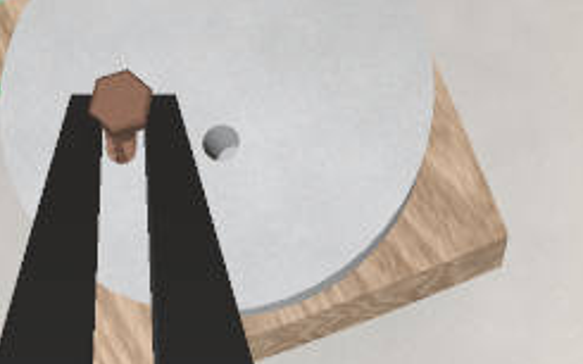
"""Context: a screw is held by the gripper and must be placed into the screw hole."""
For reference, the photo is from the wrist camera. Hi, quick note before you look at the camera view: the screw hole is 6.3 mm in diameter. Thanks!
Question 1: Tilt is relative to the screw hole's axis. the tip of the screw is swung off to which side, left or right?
left

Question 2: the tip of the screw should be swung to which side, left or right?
right

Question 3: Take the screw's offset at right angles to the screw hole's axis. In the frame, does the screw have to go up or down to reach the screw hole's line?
It has to go up in the frame.

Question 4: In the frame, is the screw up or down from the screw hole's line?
It's down from the line in the frame.

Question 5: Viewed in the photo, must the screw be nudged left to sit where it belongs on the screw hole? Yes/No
No
